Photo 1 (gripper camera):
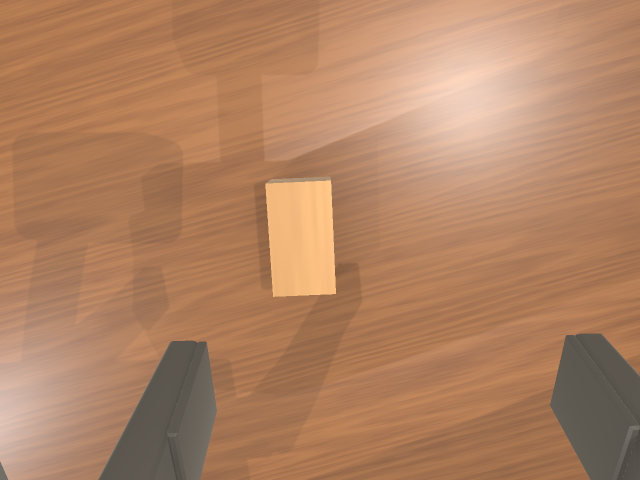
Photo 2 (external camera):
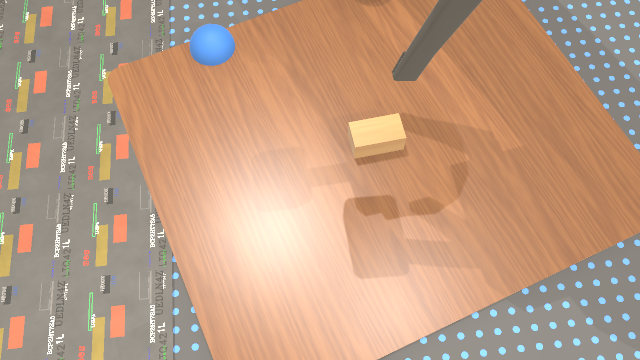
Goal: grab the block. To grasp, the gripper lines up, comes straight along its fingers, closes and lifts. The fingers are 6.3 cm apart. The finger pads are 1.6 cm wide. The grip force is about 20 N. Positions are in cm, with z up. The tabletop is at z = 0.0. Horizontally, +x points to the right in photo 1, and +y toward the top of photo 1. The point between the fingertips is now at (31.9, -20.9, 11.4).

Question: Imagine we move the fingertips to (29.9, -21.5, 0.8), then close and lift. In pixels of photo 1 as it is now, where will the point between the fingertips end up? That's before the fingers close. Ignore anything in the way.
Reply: (300, 263)

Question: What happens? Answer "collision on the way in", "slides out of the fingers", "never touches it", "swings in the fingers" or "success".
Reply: success

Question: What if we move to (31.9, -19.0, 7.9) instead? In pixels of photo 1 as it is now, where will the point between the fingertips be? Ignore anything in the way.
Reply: (369, 232)

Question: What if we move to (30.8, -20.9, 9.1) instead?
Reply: (327, 327)
